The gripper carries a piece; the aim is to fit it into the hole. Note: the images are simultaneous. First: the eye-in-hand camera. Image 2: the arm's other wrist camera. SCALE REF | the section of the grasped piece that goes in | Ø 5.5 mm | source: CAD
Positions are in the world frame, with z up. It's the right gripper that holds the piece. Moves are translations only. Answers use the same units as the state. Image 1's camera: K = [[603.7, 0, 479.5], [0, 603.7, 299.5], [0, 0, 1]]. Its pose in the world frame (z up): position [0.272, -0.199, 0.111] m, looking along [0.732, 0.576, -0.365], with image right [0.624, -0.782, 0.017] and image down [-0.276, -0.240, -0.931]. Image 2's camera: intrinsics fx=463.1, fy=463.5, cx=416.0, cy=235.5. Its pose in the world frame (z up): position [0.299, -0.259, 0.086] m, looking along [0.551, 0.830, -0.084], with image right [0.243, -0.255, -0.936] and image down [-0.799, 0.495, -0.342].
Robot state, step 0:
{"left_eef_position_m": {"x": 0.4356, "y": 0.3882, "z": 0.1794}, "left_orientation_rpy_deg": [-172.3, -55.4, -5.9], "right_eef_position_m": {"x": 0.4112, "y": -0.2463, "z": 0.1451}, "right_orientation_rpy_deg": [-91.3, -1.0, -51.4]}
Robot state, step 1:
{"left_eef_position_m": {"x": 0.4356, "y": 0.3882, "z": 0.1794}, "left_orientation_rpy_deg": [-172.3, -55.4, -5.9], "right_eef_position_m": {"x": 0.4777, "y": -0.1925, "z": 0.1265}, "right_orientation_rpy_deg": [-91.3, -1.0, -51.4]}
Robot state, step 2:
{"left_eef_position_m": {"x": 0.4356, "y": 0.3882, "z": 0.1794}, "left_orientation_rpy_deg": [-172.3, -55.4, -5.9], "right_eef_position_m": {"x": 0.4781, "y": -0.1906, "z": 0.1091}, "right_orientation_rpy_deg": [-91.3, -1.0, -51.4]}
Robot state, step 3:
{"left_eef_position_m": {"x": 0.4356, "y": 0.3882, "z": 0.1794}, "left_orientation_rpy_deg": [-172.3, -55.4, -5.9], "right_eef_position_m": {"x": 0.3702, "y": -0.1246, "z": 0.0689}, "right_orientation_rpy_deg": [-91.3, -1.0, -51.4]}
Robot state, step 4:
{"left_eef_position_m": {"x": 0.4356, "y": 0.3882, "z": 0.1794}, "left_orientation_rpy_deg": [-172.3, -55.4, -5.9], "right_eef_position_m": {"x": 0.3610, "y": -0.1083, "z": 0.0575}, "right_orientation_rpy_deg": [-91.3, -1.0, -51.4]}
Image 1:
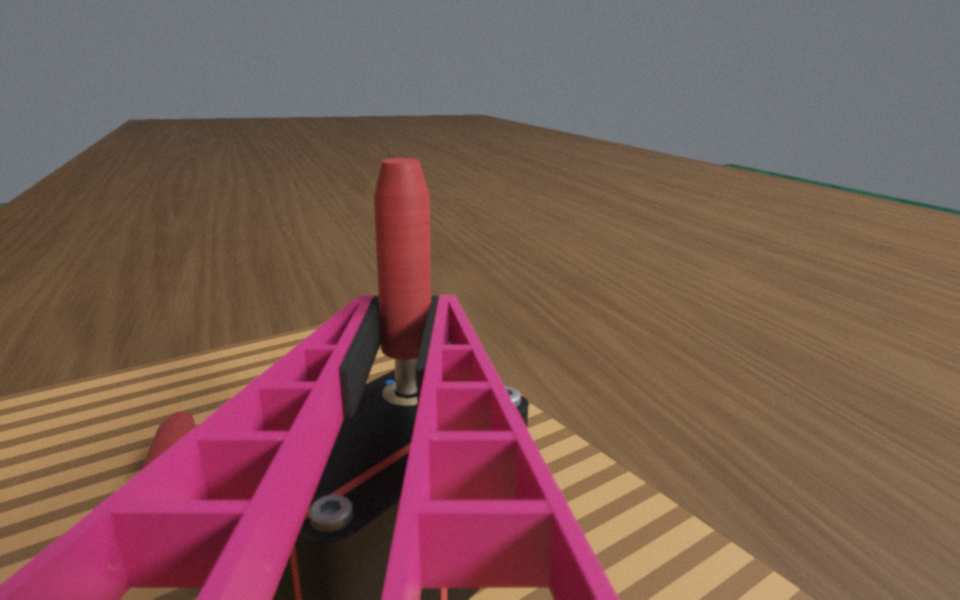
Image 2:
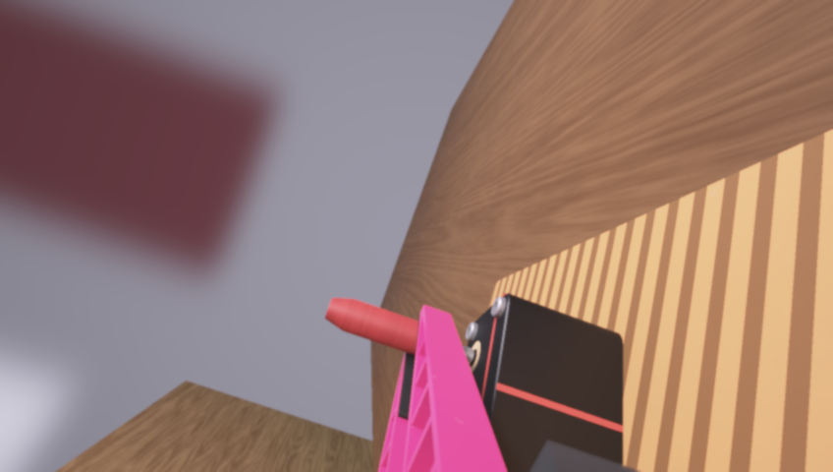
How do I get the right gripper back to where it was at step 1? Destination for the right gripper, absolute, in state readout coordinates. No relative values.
{"x": 0.4777, "y": -0.1925, "z": 0.1265}

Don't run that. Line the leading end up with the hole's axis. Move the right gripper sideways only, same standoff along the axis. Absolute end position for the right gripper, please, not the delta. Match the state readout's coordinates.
{"x": 0.3610, "y": -0.1084, "z": 0.0575}

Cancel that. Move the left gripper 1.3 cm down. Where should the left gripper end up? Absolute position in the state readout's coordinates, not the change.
{"x": 0.4356, "y": 0.3882, "z": 0.1664}
